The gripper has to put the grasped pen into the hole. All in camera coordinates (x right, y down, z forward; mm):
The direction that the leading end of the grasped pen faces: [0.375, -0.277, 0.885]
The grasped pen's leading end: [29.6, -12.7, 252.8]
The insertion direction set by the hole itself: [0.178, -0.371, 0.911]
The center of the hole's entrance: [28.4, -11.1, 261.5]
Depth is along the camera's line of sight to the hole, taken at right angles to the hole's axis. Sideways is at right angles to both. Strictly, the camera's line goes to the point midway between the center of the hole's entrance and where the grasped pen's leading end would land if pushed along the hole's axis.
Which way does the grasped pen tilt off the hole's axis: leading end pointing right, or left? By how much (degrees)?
12° right
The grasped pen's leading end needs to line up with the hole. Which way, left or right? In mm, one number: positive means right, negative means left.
-2
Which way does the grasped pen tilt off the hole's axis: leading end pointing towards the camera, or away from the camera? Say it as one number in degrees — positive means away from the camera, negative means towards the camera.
+2
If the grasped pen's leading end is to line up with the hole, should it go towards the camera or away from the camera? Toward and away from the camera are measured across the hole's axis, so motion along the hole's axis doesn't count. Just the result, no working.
away
